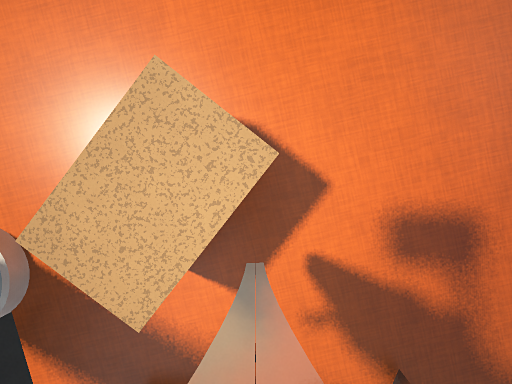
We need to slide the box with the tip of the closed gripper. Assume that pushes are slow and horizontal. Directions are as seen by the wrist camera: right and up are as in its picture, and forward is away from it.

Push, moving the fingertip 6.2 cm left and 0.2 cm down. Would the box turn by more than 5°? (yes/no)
yes

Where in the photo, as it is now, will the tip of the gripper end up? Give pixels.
(145, 277)

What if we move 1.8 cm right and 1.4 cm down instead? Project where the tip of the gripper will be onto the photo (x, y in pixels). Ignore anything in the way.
(286, 298)

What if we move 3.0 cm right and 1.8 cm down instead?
(308, 304)

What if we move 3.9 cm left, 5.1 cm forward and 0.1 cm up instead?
(206, 249)

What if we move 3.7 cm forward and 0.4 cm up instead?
(255, 250)
